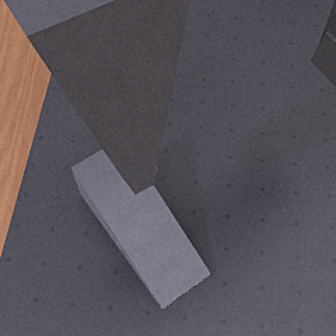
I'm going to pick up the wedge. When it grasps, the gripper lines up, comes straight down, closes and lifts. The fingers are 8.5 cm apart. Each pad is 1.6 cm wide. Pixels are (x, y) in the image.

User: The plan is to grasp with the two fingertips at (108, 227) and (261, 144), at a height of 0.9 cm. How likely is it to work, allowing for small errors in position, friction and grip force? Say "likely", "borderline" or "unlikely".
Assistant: borderline
